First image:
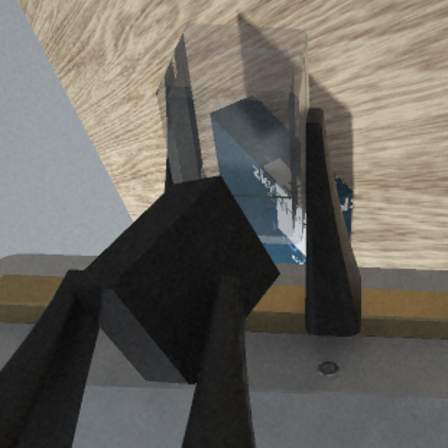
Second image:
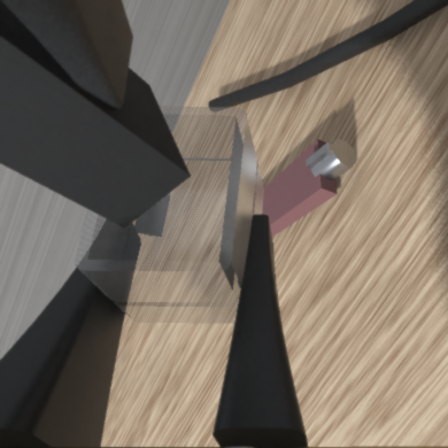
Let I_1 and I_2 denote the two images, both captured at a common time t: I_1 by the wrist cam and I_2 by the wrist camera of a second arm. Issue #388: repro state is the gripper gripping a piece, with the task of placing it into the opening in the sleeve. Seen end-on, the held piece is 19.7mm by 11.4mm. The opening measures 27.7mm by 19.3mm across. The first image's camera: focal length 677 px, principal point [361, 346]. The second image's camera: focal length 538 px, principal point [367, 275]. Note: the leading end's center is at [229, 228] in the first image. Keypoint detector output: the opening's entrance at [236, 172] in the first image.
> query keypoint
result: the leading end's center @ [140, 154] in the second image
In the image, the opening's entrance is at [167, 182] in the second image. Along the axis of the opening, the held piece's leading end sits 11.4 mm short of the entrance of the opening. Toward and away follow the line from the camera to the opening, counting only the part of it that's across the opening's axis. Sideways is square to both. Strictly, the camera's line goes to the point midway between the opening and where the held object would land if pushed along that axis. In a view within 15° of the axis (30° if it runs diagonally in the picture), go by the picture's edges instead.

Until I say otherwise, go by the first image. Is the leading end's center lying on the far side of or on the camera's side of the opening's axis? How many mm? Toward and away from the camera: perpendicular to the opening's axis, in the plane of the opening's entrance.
Far side, 3.0 mm
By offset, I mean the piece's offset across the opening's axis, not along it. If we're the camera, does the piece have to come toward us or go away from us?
toward us
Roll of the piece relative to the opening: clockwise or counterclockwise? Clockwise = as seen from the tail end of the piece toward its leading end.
Counterclockwise
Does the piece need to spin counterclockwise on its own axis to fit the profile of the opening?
No
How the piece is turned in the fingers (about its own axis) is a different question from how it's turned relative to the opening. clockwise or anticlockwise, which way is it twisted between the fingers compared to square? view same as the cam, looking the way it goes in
anticlockwise
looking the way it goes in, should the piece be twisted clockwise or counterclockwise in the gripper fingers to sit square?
clockwise
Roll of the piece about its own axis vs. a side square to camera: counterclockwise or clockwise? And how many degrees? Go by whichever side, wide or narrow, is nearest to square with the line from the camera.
Clockwise, 26°
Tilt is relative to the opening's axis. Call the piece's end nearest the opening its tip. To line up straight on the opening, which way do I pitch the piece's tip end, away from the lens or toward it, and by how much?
Away from the lens, 11°
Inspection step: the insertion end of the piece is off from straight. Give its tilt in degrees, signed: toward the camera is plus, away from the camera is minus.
11°
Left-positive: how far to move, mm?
1.0 mm
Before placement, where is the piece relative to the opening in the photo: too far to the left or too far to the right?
It's too far to the right.
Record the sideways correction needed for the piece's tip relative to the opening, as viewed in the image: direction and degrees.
Left, 23°
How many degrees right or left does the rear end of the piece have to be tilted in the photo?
23° right.
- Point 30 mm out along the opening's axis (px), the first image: [208, 290]
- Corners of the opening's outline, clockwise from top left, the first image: [167, 96], [288, 102], [293, 237], [192, 232]
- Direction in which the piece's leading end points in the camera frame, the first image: [0.43, -0.70, 0.57]
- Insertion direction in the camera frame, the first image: [0.01, -0.75, 0.67]
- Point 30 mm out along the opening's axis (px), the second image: [86, 26]
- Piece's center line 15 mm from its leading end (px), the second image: [43, 86]
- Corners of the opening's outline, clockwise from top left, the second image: [121, 113], [236, 116], [218, 261], [87, 259]
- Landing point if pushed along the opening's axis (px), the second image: [165, 199]
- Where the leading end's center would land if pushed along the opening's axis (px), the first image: [238, 188]
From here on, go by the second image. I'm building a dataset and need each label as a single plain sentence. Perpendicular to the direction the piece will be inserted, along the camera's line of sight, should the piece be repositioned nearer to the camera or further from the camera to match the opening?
It should be repositioned further from the camera.
